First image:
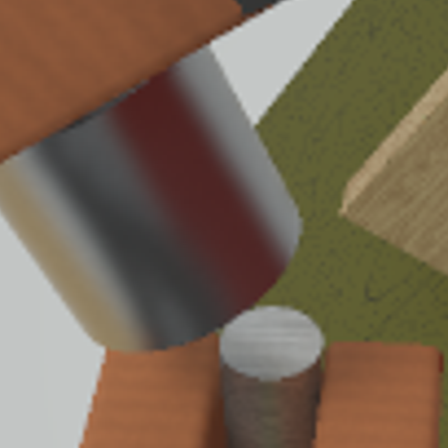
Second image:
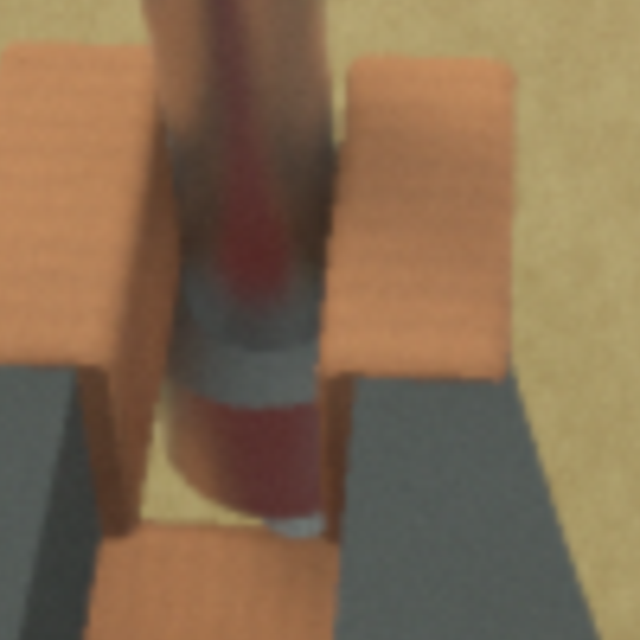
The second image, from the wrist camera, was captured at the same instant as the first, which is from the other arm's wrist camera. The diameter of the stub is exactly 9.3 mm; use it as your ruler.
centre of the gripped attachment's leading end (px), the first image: (189, 264)
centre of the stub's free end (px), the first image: (271, 342)
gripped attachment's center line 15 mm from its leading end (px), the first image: (105, 129)
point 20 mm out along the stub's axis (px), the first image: (264, 166)
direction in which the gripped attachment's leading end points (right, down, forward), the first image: [0.29, 0.69, 0.66]
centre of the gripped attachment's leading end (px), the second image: (285, 396)
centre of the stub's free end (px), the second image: (301, 480)
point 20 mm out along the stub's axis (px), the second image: (282, 483)
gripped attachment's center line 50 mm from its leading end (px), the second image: (243, 65)
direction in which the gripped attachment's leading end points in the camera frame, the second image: [-0.06, 0.53, 0.85]
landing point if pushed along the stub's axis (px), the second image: (294, 399)
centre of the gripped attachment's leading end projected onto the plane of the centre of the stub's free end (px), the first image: (196, 346)

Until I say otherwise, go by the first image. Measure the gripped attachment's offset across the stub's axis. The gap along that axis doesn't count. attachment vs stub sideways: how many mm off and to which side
7 mm, left

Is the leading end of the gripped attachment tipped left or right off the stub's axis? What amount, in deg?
right, 22°
